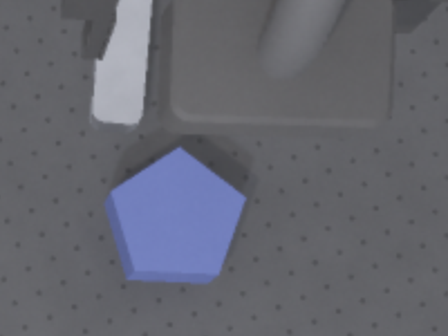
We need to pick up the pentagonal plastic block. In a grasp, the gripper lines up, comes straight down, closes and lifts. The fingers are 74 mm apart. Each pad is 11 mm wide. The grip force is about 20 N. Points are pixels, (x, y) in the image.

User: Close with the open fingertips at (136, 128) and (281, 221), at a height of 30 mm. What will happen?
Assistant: The fingers miss it, and close on air.
